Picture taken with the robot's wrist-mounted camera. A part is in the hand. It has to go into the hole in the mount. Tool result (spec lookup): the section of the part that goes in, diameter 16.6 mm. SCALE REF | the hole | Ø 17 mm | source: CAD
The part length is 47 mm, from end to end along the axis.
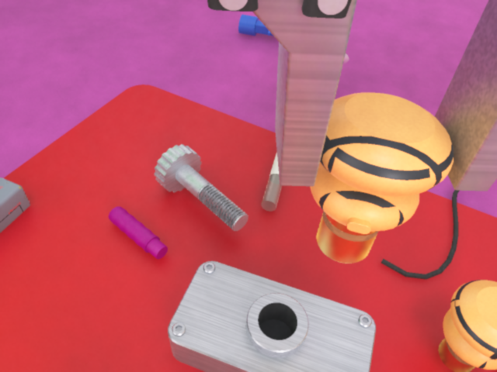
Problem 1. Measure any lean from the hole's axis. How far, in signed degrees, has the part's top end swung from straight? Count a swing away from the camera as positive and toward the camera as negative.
+4.4°

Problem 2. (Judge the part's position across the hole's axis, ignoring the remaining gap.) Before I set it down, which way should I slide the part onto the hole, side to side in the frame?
Left
